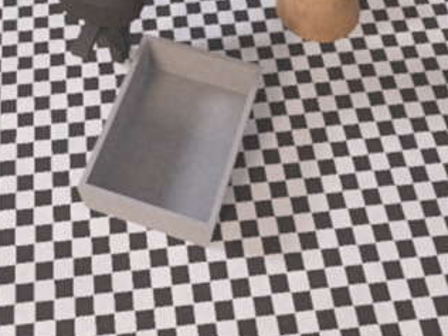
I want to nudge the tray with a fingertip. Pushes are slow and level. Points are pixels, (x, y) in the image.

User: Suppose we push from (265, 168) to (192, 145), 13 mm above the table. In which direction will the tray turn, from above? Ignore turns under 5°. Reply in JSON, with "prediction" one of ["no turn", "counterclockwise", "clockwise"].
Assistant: {"prediction": "no turn"}
